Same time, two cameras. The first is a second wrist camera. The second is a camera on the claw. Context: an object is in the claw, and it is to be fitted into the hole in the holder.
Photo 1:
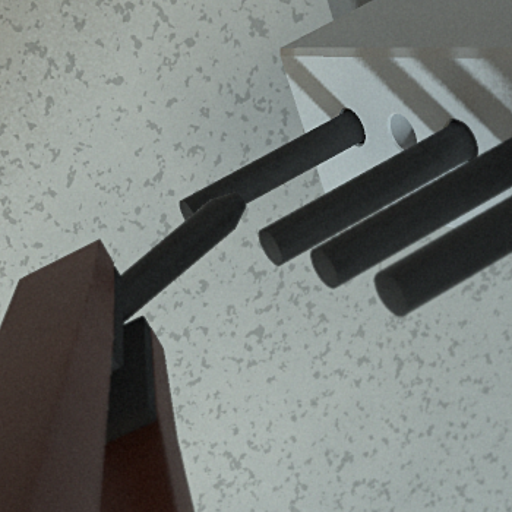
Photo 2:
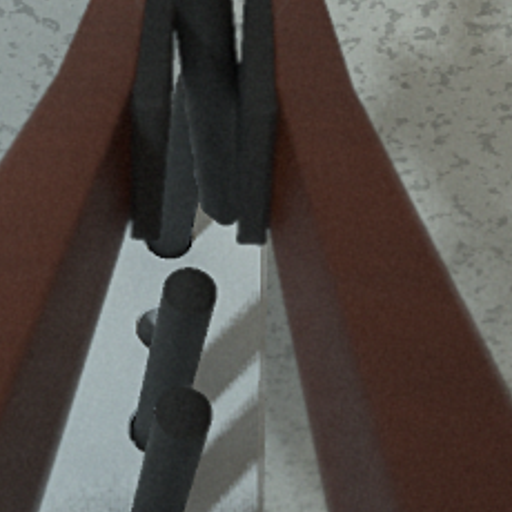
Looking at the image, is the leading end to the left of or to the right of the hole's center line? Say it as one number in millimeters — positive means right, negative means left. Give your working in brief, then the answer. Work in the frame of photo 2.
Leading end at (226, 215), hole at (163, 328)
Gap along the axis ≈ 28.7 mm
Pushed straight in, it lands at (192, 344)
Its miss has a component of 32.7 px right
Scale that way ≈ 8.13 px/mm
Offset = 32.7 / 8.13 = 4.0 mm
Answer: 4.0

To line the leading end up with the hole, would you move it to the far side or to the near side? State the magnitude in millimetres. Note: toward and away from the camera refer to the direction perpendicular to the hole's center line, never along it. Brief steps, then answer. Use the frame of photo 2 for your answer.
Photo 2: leading end at (226, 215), hole at (163, 328)
Photo 1: leading end at (240, 200), hole at (401, 133)
Let g be the gap along the axis, d the offset away from photo 2's camera, and s the offset to the right in photo 2
s ≈ 4.0 mm
In photo 2 it looks 13.1 mm out along the axis: 0.5 g + 0.87 d - 0.02 s = 13.1
In photo 1 it looks 23.2 mm out along the axis: 0.86 g + 0.43 d - 0.25 s = 23.2
Solving: g = 28.9 mm, d = -1.4 mm
Answer: 1.4 mm to the far side

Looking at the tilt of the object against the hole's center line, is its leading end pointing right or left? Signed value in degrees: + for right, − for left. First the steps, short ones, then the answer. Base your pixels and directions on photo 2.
Leading end at (226, 215)
30 mm back along its center line: (205, 30)
If it were straight, that would be at (274, 33)
The difference has a component of 67.4 px left
At about 10.98 px/mm, that's 67.4 / 10.98 = 6.1 mm
Its back end leans asin(6.1 / 30) = 12° that way, so its leading end points right
Answer: 12
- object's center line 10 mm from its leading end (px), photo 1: (187, 244)
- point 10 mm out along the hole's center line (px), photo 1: (347, 163)
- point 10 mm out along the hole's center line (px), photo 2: (172, 286)
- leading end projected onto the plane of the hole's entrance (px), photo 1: (403, 111)

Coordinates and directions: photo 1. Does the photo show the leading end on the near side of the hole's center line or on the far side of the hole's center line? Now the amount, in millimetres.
3.1 mm to the near side

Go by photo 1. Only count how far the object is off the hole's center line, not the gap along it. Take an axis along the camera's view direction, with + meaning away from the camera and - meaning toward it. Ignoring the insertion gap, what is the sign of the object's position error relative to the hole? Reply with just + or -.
-
